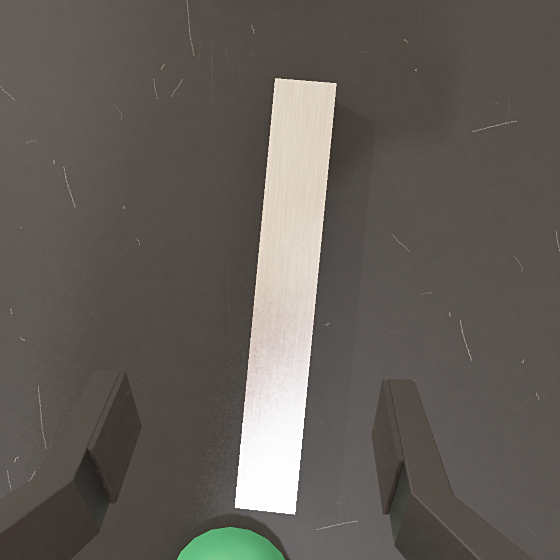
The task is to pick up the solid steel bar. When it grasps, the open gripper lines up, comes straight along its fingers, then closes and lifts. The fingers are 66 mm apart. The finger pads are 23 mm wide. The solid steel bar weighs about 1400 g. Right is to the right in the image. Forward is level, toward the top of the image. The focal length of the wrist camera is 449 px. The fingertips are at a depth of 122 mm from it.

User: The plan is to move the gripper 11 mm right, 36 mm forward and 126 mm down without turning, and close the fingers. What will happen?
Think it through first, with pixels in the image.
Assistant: Open fingertips: (235, 270) and (354, 273)
Their height above the table: 14 mm
Way in: clear.
The fingers overlap it by 19 mm from their tips.
Width at the pads: 33 mm
Once gripped, the pads press on it head-on.
Weight: about 1400 g
Center of mass: (285, 296)
The pads can hold that.
Answer: It's held firmly, and lifts cleanly.

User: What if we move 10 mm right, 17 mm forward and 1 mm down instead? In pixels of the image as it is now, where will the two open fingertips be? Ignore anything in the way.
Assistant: (173, 338) and (414, 345)

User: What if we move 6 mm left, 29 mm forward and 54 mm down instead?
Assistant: (167, 288) and (335, 293)

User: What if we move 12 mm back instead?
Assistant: (135, 442) and (376, 451)

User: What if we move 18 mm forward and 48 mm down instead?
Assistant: (179, 318) and (353, 322)

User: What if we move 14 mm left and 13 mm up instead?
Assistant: (59, 414) and (326, 423)

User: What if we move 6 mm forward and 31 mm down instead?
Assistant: (166, 358) and (359, 364)

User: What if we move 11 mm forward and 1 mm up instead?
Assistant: (133, 361) and (377, 368)
